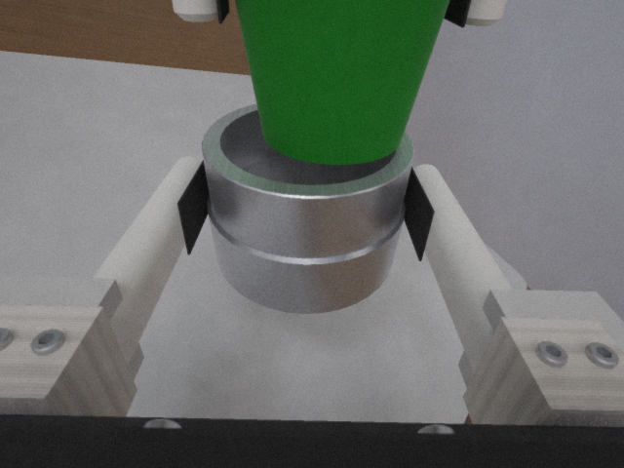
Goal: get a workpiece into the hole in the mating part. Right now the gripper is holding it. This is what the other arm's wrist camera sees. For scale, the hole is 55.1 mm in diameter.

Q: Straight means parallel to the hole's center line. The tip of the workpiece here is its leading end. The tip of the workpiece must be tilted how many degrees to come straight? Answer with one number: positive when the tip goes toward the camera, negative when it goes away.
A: -1.9°

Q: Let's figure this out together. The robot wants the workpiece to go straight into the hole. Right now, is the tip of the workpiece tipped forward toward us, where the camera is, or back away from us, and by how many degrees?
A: Forward toward us, 1.9 degrees.

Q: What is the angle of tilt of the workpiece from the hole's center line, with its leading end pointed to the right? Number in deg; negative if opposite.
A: 0.5

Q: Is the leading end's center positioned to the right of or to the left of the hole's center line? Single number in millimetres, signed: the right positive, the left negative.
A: 7.2

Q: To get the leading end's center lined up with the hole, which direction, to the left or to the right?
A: Left
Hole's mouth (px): (308, 137)
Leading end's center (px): (331, 132)
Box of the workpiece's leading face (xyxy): [263, 107, 400, 164]
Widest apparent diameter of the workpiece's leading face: 138 px
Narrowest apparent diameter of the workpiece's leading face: 57 px
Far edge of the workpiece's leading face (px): (331, 107)
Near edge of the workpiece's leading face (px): (332, 164)
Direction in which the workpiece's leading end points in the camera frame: [-0.03, 0.78, 0.62]
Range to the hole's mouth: 12.1 cm
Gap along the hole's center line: 2.1 mm
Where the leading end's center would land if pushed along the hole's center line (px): (331, 138)
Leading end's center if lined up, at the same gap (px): (308, 131)
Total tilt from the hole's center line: 1.9 degrees
